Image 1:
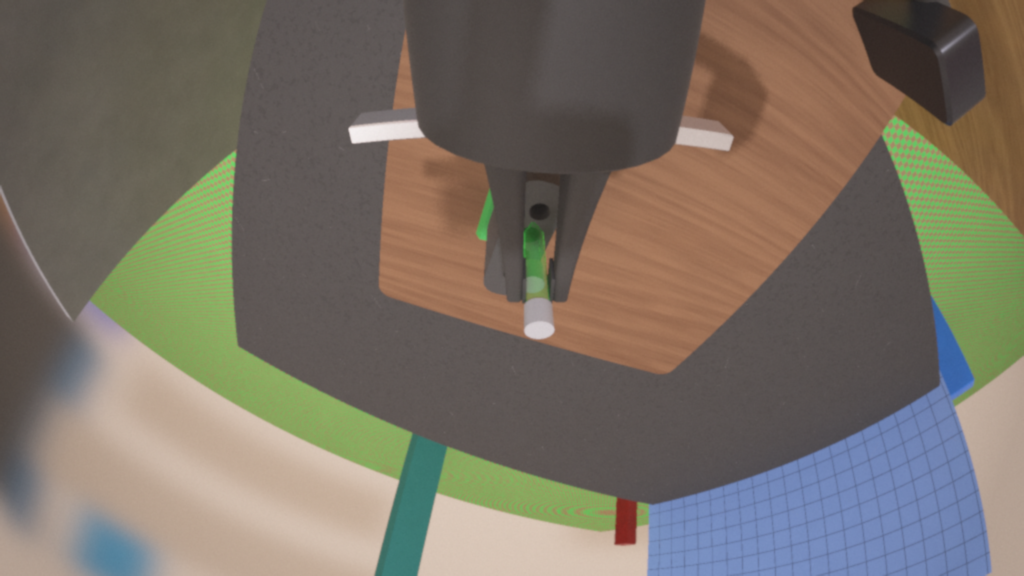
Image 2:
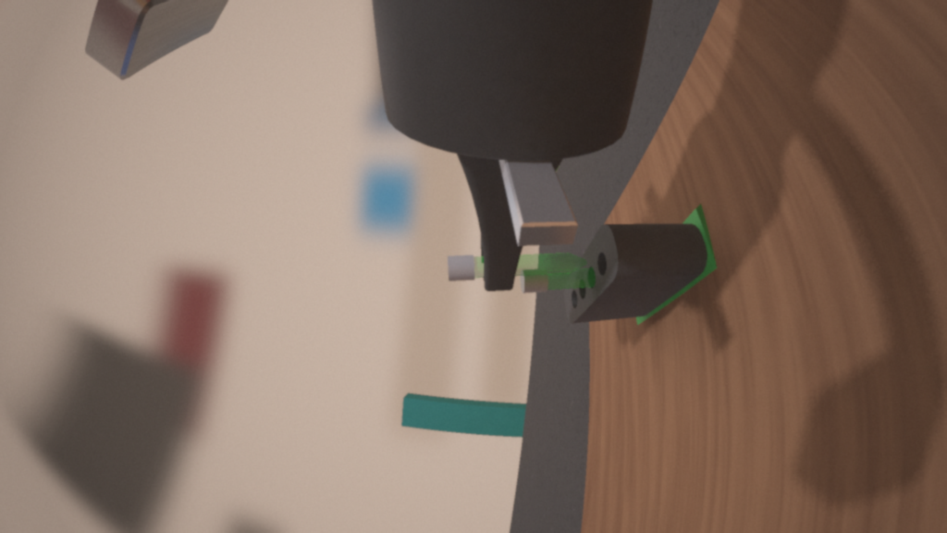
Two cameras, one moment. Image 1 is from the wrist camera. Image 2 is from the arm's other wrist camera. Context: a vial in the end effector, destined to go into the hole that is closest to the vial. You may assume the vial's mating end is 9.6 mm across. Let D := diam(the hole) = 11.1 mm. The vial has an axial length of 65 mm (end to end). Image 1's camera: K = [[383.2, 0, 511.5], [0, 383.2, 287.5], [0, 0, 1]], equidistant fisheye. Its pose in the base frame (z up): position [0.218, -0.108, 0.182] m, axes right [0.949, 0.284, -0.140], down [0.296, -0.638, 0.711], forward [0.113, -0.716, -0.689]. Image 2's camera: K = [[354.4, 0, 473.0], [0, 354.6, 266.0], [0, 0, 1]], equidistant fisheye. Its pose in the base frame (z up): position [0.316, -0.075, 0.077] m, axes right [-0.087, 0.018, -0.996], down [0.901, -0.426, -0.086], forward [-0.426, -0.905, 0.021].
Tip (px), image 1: [533, 223]
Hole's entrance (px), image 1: [539, 212]
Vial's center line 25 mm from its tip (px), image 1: [535, 258]
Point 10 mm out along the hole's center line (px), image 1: [540, 224]
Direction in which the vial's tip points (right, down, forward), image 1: [0.00, -0.75, 0.66]
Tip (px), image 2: [585, 262]
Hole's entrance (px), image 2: [602, 263]
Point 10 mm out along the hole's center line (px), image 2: [582, 264]
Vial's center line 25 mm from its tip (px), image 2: [535, 264]
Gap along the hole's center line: 6.6 mm
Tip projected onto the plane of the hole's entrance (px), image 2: [598, 261]
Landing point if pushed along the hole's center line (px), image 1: [532, 215]
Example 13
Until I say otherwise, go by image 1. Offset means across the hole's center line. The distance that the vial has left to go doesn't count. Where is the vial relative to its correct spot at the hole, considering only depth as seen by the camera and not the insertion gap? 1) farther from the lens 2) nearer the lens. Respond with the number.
1
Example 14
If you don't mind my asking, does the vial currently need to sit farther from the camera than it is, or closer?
closer
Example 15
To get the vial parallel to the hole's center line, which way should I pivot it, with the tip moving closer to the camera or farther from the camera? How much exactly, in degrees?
0 degrees
